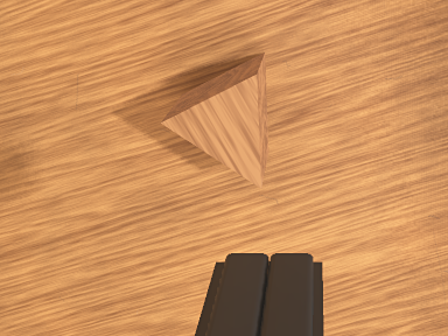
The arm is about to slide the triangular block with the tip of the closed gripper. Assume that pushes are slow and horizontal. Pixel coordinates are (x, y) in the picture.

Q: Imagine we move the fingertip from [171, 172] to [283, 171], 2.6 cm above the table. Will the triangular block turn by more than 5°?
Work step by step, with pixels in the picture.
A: In the picture, it goes mostly right.
The center of mass is at [233, 114].
The push's line passes below the center of mass.
Pushing right, below the center of mass, turns it counterclockwise.
Answer: Yes
